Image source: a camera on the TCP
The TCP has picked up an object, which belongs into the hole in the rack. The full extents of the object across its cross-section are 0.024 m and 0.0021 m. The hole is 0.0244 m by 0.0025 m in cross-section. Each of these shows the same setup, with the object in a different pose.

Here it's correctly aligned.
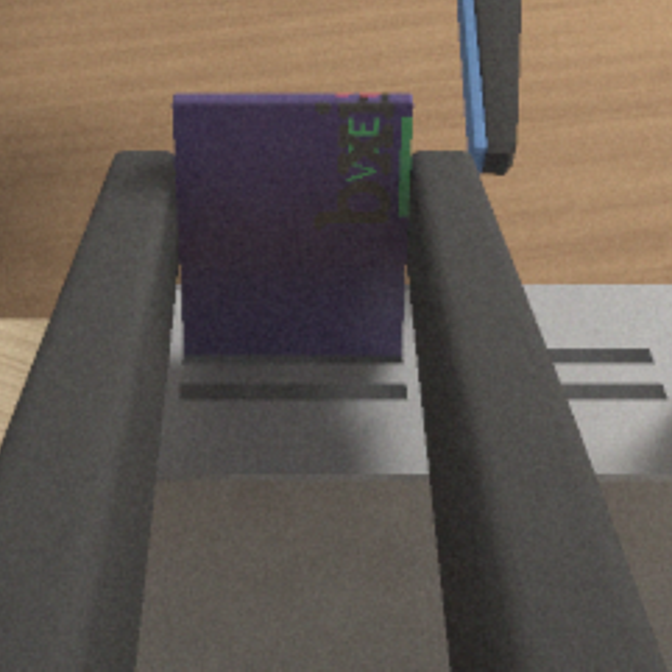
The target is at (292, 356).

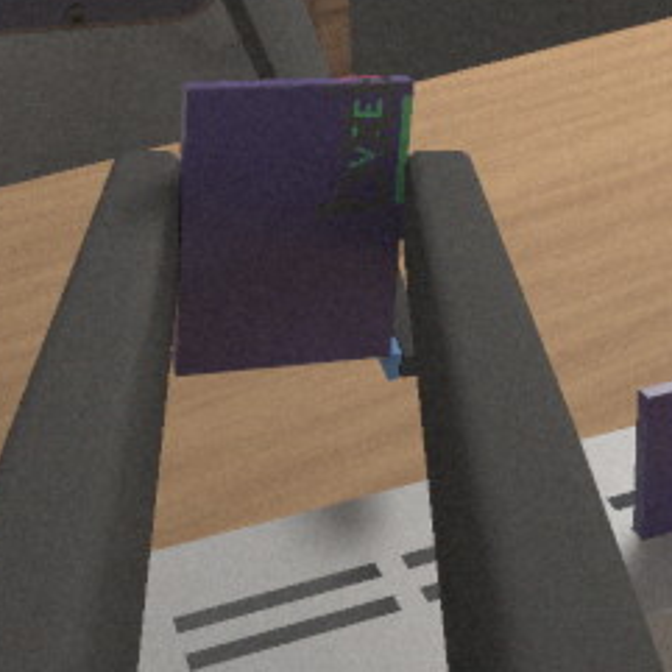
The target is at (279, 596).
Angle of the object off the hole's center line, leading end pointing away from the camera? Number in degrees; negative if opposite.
-2

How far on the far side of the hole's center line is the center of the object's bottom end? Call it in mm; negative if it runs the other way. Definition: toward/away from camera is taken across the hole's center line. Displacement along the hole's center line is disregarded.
0.6

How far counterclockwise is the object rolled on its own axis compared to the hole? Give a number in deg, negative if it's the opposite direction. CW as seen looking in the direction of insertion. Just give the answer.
-2

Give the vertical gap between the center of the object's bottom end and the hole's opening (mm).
30.0 mm

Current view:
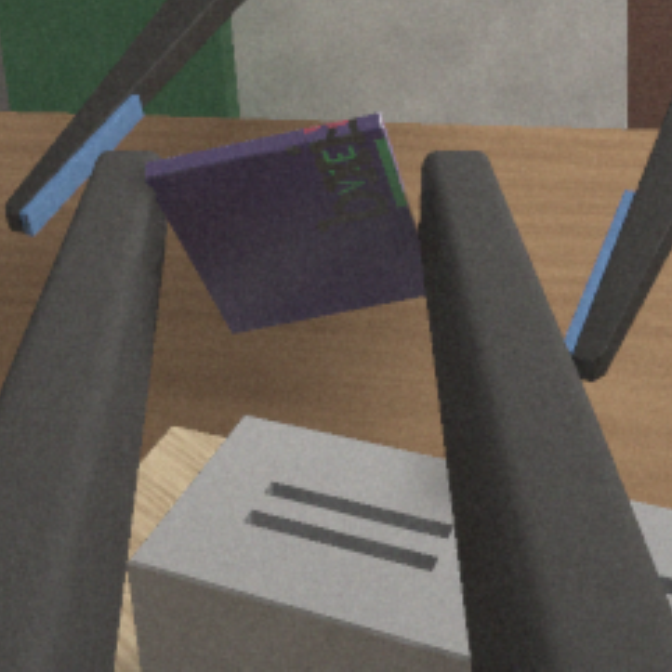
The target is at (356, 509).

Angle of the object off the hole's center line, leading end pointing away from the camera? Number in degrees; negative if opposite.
29

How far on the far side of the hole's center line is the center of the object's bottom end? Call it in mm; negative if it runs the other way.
-1.9

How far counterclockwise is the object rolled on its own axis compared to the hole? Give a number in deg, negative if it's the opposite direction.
25

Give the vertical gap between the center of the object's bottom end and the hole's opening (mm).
29.4 mm
